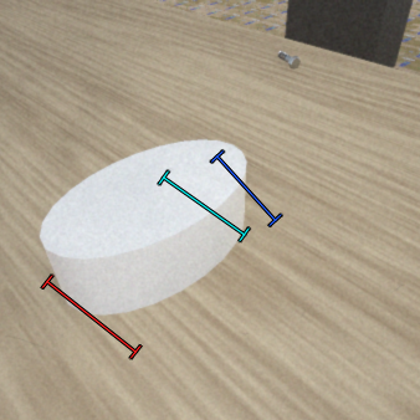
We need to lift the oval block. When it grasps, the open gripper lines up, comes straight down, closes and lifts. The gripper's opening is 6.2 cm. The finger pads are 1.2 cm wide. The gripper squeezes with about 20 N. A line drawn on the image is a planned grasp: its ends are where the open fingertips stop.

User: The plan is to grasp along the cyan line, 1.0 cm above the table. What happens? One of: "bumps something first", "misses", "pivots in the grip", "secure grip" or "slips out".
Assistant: secure grip
